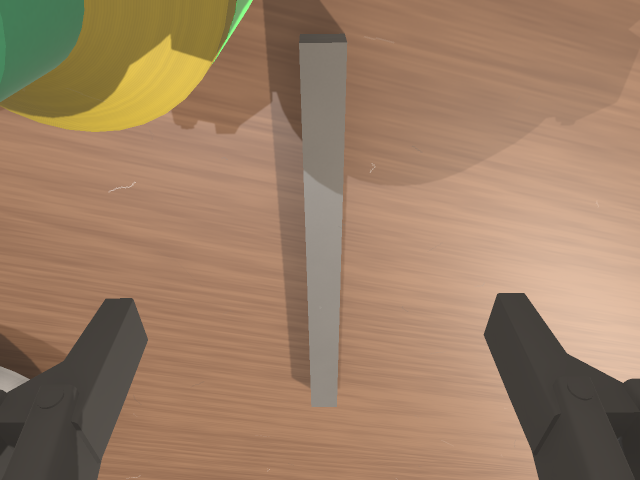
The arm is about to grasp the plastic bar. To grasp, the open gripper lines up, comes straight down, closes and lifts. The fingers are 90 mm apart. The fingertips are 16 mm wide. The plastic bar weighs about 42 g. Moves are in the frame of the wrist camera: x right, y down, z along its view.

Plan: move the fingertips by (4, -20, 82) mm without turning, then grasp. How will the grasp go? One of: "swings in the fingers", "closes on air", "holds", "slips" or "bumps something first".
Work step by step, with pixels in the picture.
Open fingertips: (224, 241) and (426, 239)
Their height above the table: 15 mm
Way in: clear.
Between the pads: nothing. They close 2 mm short of it.
Answer: closes on air
